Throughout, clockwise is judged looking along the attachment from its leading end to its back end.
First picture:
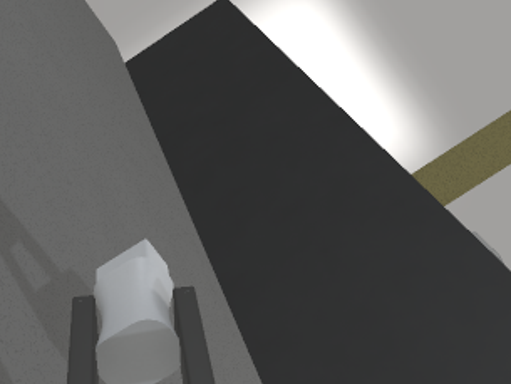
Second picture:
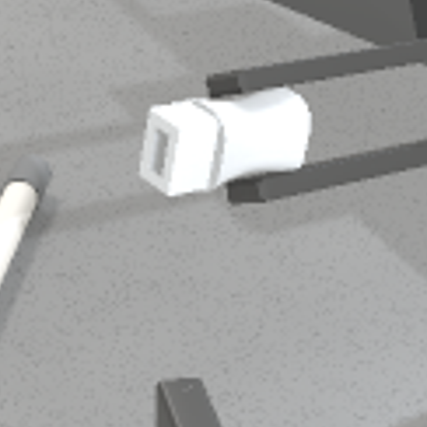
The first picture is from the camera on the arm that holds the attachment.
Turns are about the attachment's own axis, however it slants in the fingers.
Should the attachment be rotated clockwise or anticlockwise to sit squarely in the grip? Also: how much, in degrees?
anticlockwise, 30°
